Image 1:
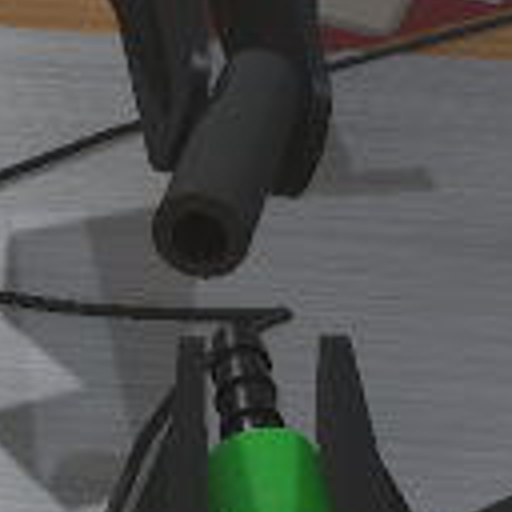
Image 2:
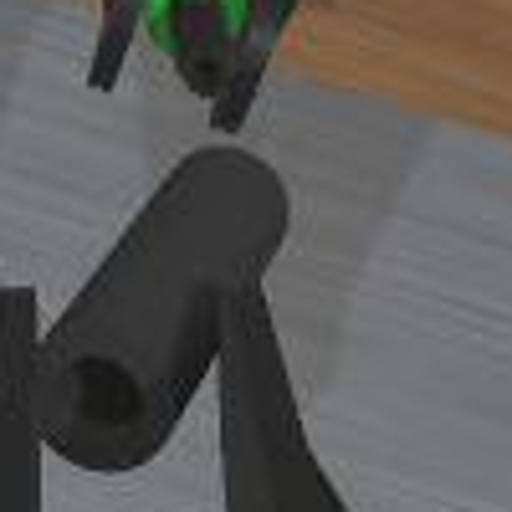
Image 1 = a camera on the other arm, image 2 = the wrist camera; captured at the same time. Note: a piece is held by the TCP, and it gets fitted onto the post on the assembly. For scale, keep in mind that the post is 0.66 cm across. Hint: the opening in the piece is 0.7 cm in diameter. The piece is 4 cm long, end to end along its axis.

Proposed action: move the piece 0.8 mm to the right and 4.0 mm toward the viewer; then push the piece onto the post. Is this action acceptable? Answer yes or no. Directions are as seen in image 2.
No. Swing the piece's back end 18.1° to the right and 5.5° away from the viewer, pivoting on its leading end. Then make that move, and slide it straight on.
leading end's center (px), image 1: (199, 237)
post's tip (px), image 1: (235, 340)
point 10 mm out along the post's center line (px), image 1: (224, 282)
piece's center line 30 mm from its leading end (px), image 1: (247, 120)
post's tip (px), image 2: (208, 74)
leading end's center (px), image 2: (227, 205)
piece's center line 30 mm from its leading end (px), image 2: (134, 344)
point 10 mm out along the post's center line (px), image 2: (215, 109)
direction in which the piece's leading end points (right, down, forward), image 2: [0.28, -0.25, 0.93]
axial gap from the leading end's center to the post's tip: 23.7 mm
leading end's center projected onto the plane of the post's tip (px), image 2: (208, 111)
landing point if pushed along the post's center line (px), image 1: (222, 369)
